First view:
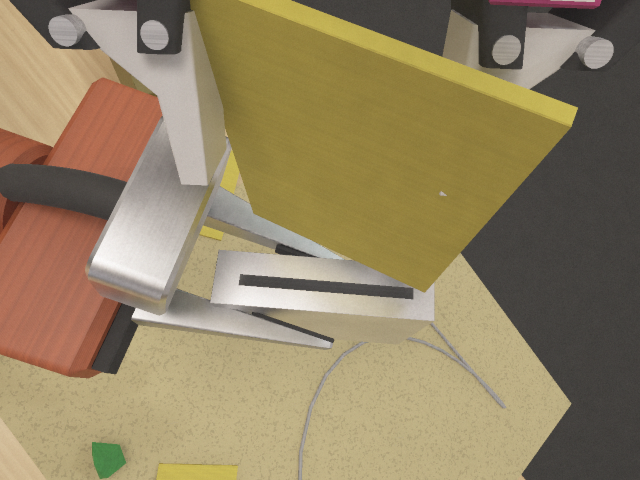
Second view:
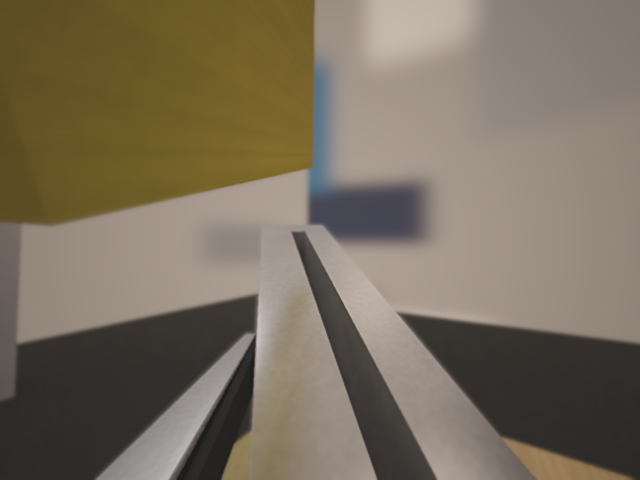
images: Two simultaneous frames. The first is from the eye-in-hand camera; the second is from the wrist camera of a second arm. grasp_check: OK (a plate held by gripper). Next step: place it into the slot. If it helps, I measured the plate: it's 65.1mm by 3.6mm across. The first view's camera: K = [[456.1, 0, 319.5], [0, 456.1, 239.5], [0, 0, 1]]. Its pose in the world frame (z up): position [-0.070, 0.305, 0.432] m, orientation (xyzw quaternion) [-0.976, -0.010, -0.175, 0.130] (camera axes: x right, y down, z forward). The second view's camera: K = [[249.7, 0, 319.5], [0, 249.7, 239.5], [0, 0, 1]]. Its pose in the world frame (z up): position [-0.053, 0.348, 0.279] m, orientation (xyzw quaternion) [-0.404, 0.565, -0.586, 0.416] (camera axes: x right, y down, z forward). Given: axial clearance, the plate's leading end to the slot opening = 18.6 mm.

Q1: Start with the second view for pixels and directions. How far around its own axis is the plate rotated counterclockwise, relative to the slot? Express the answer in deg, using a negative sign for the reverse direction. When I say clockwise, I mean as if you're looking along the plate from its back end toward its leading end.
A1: -22
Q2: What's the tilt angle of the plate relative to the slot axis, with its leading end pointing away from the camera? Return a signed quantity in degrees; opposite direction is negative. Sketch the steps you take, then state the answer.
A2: If it were straight, the plate would be seen about 86° from end-on
It's seen about 85° from end-on
Its back end leans 86 - 85 = 1° towards the camera, so its leading end points away from the camera
Answer: 1
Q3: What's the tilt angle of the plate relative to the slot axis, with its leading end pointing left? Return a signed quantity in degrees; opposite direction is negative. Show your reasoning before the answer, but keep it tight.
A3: Leading end at (265, 176)
20 mm back along its center line: (258, 35)
If it were straight, that would be at (262, 36)
The difference has a component of 3.8 px left
At about 6.98 px/mm, that's 3.8 / 6.98 = 0.5 mm
Its back end leans asin(0.5 / 20) = 1° that way, so its leading end points right
Answer: -1
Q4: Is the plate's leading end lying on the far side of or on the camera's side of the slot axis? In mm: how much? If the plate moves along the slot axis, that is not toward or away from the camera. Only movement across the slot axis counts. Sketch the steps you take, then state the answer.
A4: The second view: leading end at (265, 176), slot at (319, 279)
The first view: leading end at (338, 247), slot at (326, 286)
Let g be the gap along the axis, d the offset away from the second view's camera, and s the offset to the right in the second view
s ≈ -9.9 mm
In the second view it looks 17.0 mm out along the axis: 0.89 g + 0.45 d + 0.05 s = 17.0
In the first view it looks 3.1 mm across the axis (right is positive): 1.0 d - 0.1 s = 3.1
Solving: g = 18.6 mm, d = 2.1 mm
Answer: Far side, 2.1 mm
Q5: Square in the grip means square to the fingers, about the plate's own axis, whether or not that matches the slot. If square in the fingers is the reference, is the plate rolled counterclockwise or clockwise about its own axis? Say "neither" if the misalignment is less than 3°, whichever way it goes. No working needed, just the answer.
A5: Clockwise
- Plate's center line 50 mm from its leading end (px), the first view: (346, 178)
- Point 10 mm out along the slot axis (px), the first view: (326, 280)
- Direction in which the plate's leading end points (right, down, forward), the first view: [0.00, 0.35, 0.94]
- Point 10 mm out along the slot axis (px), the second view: (321, 228)
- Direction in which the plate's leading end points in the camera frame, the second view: [-0.02, 0.95, 0.32]
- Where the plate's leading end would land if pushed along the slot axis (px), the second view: (267, 274)
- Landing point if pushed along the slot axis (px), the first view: (336, 262)
